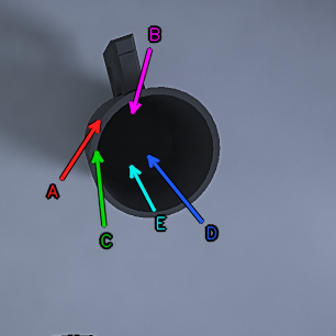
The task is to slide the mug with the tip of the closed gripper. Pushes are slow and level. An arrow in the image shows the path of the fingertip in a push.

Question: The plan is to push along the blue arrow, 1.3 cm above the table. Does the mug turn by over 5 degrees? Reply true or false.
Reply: false
